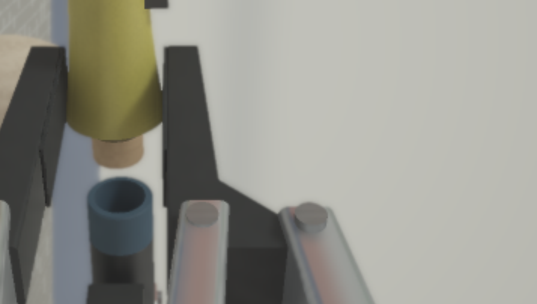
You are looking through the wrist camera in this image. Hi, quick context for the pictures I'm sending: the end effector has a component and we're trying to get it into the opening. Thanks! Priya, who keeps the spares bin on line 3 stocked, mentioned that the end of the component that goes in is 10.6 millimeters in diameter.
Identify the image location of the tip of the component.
(118, 155)

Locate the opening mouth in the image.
(119, 196)

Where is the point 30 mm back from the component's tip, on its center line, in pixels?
(109, 19)

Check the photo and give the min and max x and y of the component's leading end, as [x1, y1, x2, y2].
[94, 143, 142, 169]

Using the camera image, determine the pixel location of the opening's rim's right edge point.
(145, 194)

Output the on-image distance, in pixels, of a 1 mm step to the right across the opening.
4.4

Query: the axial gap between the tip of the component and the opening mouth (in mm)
18.8 mm

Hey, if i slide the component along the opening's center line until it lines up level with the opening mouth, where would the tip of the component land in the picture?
(121, 226)

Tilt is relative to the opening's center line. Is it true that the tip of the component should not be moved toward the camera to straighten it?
Yes

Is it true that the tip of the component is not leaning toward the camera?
No

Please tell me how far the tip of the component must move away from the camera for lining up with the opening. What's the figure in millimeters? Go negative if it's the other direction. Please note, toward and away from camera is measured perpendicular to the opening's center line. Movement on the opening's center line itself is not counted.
10.1

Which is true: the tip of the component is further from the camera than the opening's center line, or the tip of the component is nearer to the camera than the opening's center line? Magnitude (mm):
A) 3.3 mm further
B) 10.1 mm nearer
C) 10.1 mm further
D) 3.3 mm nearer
B

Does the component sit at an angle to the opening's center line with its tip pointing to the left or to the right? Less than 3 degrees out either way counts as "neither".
neither
